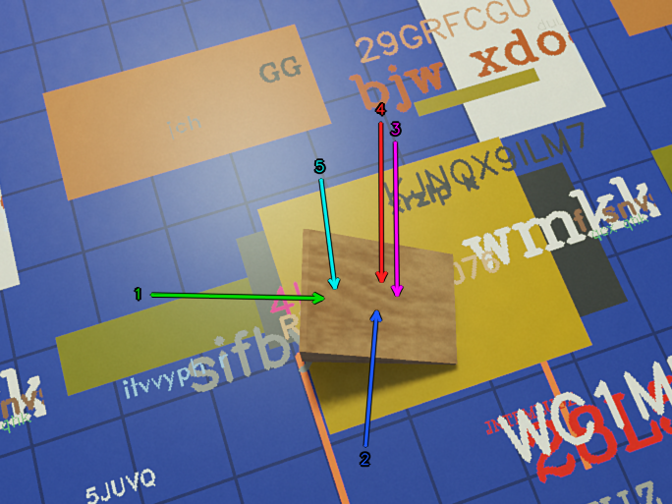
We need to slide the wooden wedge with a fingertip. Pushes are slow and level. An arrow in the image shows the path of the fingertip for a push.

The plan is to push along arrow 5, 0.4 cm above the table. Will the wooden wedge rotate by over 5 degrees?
Yes
